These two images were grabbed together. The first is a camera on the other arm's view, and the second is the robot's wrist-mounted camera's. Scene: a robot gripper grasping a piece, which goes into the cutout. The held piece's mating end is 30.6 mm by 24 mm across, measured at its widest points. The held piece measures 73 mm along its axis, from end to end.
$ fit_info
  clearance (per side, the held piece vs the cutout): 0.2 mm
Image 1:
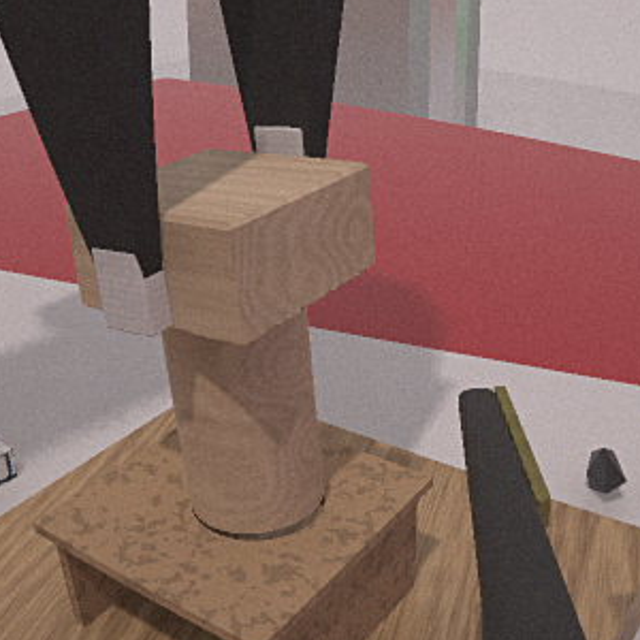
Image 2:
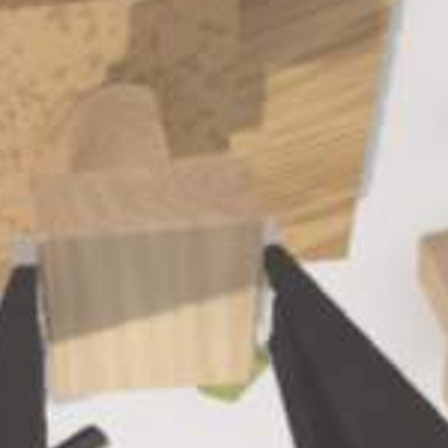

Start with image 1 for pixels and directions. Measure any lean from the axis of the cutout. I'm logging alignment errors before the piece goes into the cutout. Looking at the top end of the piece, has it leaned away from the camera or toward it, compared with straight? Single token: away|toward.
away
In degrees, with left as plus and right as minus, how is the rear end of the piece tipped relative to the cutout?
+3°
